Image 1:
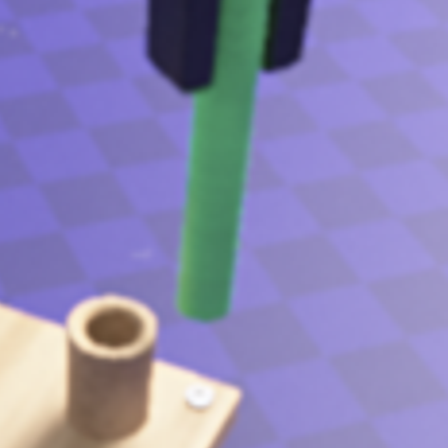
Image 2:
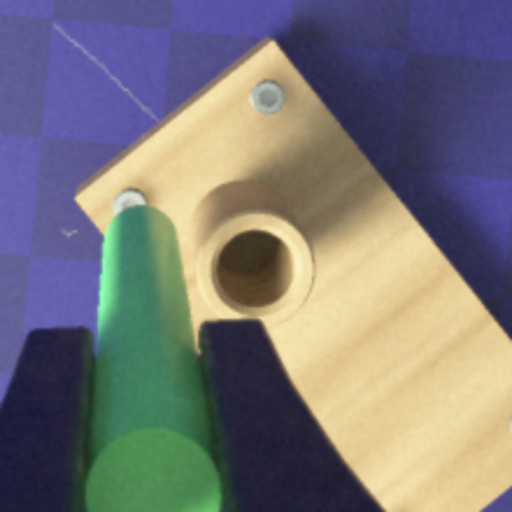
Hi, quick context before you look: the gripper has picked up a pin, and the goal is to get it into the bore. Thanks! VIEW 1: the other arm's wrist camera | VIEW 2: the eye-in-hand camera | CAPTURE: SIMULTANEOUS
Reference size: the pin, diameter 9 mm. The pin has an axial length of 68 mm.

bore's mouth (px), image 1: (112, 326)
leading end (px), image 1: (203, 304)
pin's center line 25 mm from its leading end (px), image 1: (216, 176)
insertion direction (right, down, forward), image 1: [-0.02, 0.76, 0.65]
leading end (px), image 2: (141, 242)
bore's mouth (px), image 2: (256, 270)
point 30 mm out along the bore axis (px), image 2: (287, 352)
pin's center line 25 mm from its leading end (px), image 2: (144, 304)
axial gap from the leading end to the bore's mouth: 3 mm
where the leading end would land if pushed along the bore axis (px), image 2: (141, 235)
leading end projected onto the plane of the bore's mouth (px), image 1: (201, 320)
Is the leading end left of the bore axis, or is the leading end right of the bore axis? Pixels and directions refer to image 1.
right
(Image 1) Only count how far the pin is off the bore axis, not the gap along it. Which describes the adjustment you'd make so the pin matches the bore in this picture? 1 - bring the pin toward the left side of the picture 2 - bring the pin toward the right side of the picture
1
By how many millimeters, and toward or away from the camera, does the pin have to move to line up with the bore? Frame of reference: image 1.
3 mm toward the camera.
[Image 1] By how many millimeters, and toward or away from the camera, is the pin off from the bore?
3 mm away from the camera.
